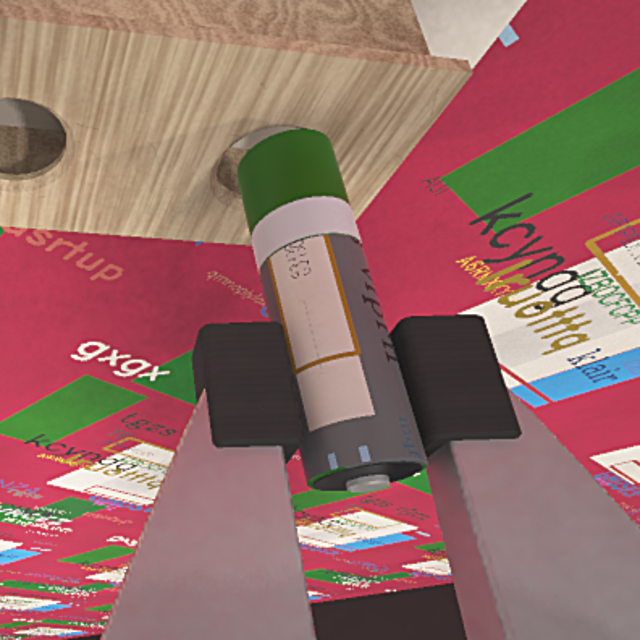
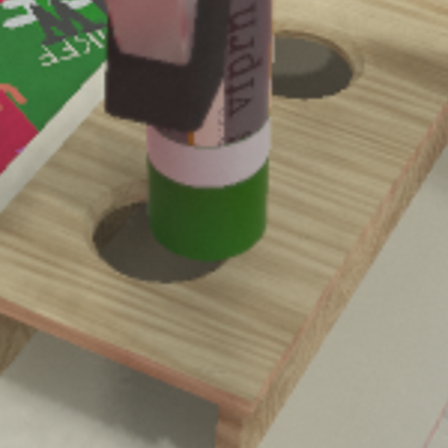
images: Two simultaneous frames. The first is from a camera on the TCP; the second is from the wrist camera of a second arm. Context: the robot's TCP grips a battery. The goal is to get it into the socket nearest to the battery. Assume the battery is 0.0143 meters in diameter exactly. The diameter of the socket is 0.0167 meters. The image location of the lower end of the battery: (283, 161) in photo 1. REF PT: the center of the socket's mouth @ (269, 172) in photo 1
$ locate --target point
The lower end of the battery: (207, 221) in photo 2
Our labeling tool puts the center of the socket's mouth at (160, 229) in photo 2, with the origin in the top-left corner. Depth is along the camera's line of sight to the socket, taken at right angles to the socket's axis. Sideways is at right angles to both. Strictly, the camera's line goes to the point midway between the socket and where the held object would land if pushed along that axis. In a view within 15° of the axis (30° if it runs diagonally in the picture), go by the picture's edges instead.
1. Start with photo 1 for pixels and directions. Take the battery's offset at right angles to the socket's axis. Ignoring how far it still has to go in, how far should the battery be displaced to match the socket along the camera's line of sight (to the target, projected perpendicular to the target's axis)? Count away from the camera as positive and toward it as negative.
+5.4 mm
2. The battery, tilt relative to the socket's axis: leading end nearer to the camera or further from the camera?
nearer
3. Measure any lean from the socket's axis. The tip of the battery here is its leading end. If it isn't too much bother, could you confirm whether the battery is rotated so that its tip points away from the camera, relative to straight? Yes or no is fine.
No
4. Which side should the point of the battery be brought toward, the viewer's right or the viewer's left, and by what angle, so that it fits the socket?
The viewer's right, 2°
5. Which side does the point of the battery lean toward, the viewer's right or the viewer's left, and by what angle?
The viewer's left, 2°
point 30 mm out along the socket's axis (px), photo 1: (300, 331)
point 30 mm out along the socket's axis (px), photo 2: (176, 30)
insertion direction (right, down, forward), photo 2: [-0.01, 0.76, 0.65]
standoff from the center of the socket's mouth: 0.0033 m
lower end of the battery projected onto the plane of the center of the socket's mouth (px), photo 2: (205, 241)
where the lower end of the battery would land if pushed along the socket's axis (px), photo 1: (279, 145)
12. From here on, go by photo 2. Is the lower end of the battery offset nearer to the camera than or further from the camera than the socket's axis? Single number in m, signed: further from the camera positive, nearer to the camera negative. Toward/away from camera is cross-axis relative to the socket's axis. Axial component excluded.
-0.0015
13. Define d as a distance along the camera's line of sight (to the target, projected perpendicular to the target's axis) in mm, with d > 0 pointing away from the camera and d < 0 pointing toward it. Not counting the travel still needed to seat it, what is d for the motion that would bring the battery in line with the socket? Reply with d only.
1.5
